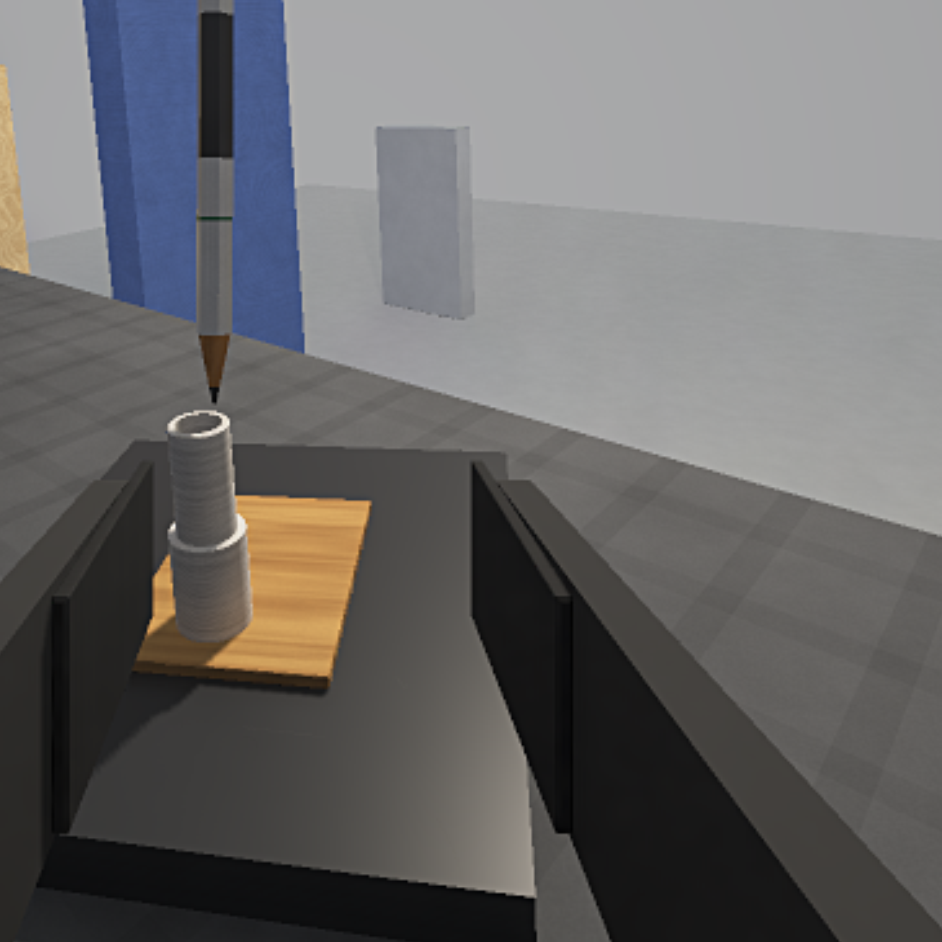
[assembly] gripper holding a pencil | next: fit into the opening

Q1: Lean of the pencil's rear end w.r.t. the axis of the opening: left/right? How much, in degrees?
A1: Right, 5°
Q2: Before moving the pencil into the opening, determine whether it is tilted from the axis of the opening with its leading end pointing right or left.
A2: Left
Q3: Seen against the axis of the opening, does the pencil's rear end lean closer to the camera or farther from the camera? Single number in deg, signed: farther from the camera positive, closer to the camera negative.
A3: 9
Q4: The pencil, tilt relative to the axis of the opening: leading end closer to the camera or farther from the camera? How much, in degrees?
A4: Closer, 9°
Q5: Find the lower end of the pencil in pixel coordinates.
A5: [214, 403]
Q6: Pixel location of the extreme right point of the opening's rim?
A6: [222, 420]
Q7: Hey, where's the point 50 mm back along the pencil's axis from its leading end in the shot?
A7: [214, 188]
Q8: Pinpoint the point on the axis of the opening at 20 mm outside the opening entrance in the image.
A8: [190, 339]
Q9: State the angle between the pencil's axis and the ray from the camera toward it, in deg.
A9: 77°
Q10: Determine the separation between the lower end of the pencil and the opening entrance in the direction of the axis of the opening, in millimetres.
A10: 3.1 mm
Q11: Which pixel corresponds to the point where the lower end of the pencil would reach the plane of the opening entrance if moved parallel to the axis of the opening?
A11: [215, 416]
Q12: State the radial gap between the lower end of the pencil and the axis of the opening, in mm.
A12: 5.0 mm
